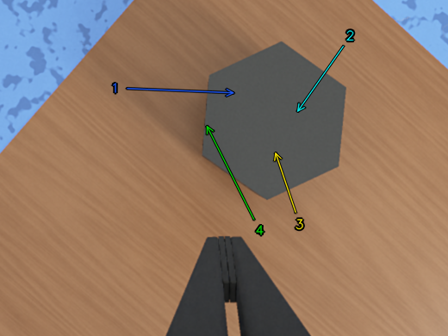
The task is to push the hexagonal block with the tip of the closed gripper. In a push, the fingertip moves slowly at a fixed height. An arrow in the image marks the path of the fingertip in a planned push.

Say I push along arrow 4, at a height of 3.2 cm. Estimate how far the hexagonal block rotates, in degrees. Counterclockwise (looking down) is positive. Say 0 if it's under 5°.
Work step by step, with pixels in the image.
The push goes from (254, 219) to (207, 126).
In the image, it goes mostly up.
The center of mass is at (267, 124). Projected to the push's height, it's at (271, 122).
The push's line passes left of the center of mass.
Pushing up, left of the center of mass, turns it clockwise.
Answer: -21
